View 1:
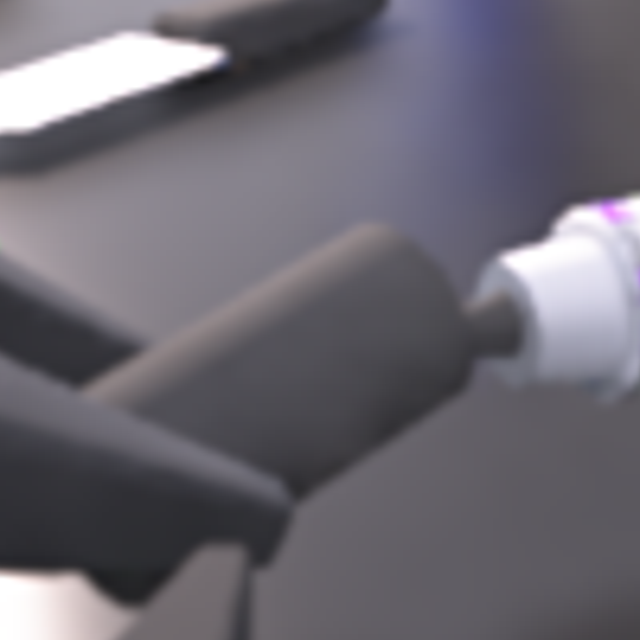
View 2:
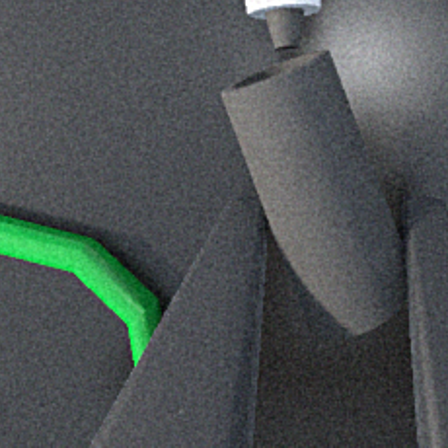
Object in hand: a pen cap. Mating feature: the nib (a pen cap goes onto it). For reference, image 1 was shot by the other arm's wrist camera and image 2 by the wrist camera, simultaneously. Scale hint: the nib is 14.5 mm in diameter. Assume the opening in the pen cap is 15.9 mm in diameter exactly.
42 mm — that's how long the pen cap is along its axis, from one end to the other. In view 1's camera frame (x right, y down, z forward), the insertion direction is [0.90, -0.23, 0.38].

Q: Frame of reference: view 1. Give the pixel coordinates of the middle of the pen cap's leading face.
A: [407, 312]

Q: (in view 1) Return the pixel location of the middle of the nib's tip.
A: [452, 334]

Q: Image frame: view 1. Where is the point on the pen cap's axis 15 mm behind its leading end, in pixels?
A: [297, 382]

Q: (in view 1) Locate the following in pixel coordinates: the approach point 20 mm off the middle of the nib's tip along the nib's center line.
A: [271, 369]

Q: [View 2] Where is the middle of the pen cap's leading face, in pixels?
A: [275, 70]

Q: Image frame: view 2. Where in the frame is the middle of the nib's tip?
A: [287, 47]

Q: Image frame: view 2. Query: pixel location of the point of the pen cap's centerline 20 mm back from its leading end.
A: [316, 179]

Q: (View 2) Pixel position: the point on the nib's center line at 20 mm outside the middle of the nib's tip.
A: [295, 165]

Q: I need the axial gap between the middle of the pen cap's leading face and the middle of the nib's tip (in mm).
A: 4 mm

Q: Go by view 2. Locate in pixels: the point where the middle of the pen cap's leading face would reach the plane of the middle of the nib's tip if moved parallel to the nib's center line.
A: [273, 47]

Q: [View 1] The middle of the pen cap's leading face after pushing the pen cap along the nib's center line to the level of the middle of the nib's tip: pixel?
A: [442, 306]

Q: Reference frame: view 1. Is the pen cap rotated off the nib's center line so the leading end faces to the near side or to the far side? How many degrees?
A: far side, 9°

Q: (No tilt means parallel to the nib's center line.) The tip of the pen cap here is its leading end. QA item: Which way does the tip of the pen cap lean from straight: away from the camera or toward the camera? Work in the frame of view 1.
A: The tip leans 9° away from the camera.

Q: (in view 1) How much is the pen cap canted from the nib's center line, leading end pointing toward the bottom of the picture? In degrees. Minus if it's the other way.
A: -18

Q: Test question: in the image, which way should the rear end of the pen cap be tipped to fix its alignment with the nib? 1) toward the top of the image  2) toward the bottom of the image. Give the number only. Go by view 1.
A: 1

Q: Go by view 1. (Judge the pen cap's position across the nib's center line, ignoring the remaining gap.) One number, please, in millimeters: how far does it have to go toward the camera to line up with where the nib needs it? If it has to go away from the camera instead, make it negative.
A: +1 mm

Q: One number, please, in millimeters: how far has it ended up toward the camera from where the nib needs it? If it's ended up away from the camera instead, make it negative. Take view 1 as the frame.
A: -1 mm

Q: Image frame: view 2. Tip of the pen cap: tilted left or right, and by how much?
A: Left by 17°

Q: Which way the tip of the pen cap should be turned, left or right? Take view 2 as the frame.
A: It should be turned to the right.
